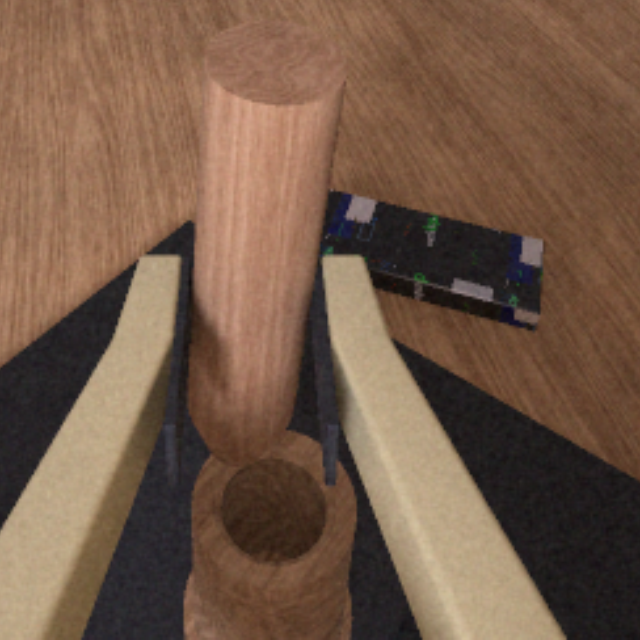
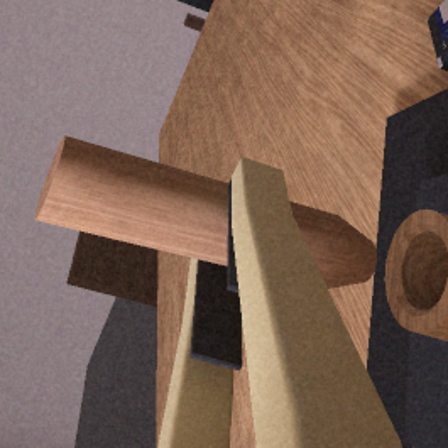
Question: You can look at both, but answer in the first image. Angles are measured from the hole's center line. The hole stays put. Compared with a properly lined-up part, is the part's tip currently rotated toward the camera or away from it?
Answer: The tip is rotated 5° away from the camera.

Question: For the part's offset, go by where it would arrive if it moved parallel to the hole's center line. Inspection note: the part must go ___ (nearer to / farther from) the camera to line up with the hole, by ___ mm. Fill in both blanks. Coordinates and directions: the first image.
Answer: Nearer to, 5.3 mm

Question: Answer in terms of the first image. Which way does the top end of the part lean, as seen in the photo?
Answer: Right

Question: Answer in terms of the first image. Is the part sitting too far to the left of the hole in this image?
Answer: Yes

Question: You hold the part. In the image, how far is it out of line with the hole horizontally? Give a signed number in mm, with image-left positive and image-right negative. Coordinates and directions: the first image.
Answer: +8.0 mm

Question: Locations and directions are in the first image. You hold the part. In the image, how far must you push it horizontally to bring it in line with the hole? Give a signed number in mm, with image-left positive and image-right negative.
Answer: -8.0 mm
